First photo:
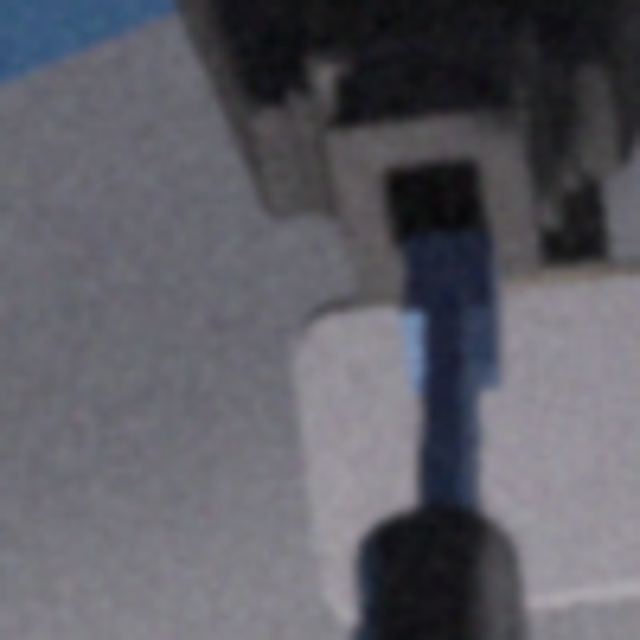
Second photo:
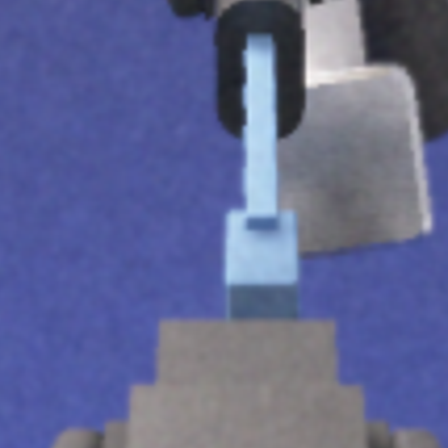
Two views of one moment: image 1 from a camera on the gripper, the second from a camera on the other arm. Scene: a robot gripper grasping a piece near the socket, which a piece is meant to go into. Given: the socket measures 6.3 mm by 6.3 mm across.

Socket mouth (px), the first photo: x=436, y=205
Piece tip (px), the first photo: x=453, y=272
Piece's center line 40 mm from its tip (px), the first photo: x=447, y=611
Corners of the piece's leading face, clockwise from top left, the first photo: x=403, y=237, x=492, y=226, x=503, y=306, x=415, y=317
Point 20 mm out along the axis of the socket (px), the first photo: x=433, y=357
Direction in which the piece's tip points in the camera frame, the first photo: [0.00, -0.42, 0.91]
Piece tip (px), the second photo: x=263, y=313
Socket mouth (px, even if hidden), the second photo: x=247, y=391
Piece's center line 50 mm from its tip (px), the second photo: x=259, y=35
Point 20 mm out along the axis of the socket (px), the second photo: x=247, y=239
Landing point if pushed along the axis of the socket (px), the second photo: x=264, y=394
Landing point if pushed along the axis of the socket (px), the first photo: x=454, y=198

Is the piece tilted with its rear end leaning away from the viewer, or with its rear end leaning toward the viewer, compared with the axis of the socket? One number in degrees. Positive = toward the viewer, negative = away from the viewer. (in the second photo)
-2.5
